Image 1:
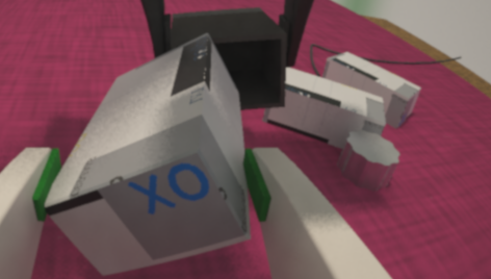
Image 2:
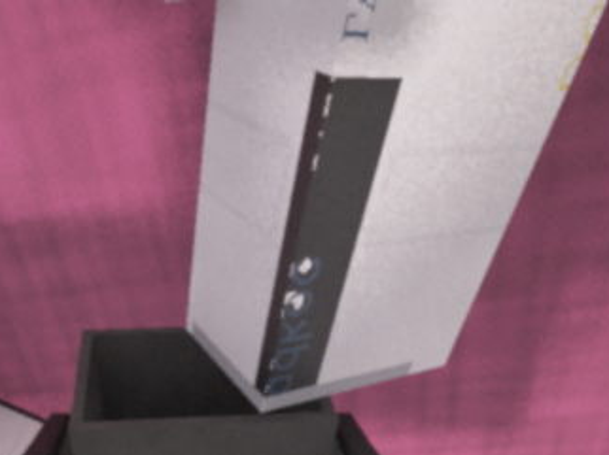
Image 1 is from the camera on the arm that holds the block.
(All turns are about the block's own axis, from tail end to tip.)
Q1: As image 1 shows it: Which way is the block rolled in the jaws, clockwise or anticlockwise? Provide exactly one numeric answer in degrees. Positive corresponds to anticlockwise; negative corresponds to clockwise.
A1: 30
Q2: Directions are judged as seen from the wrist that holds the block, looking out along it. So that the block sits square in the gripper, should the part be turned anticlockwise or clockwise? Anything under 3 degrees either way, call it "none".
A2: Clockwise
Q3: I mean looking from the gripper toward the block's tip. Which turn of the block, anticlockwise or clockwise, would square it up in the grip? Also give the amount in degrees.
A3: 30 degrees clockwise
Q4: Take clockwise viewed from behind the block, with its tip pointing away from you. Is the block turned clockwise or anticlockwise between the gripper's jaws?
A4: Anticlockwise
